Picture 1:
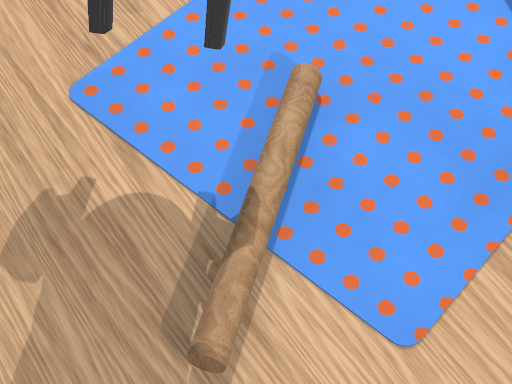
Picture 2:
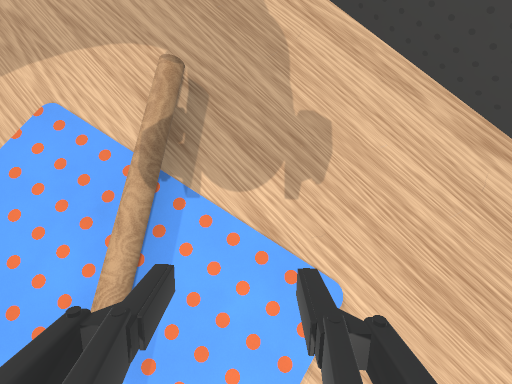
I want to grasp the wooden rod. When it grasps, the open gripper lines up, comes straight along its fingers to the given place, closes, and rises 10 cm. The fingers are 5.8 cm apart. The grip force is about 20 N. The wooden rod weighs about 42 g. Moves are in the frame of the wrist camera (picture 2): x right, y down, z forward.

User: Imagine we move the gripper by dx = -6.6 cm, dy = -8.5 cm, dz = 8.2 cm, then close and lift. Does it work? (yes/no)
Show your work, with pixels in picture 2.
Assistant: Open fingertips: (117, 133) and (194, 135)
Their height above the table: 1.0 cm
Way in: clear.
The fingers overlap it by 1.6 cm from their tips.
Width at the pads: 2.1 cm
Once gripped, the pads press on it about 10° from head-on.
Weight: about 42 g
Center of mass: (141, 183)
The pads can hold that.
Answer: yes

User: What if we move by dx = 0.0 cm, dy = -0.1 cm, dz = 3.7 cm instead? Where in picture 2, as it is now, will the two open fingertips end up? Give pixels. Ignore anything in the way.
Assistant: (191, 258) and (288, 261)

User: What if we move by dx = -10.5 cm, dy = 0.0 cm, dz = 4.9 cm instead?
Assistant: (31, 256) and (122, 258)
